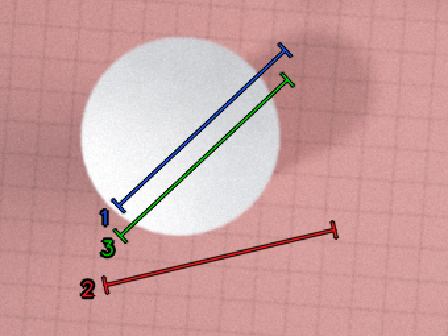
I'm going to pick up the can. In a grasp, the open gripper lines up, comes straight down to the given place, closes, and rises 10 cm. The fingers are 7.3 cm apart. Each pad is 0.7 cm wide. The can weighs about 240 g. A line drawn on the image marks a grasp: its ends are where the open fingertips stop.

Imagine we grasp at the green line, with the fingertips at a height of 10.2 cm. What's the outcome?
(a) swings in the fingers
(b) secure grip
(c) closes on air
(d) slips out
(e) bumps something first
b
